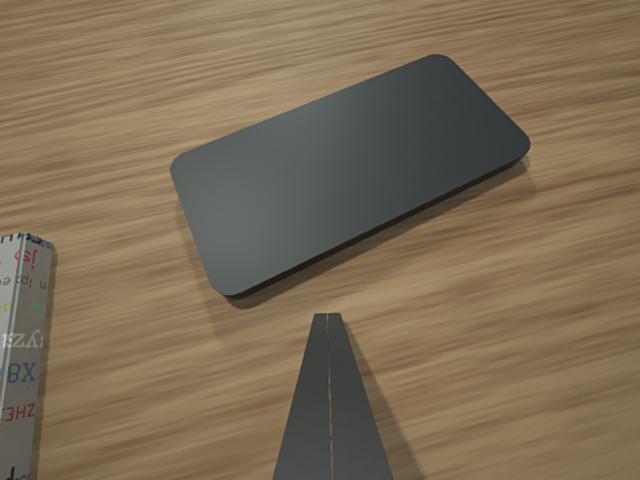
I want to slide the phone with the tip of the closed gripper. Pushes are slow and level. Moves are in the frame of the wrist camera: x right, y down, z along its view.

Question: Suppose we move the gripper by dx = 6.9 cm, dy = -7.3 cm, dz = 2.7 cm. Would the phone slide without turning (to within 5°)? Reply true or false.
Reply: false
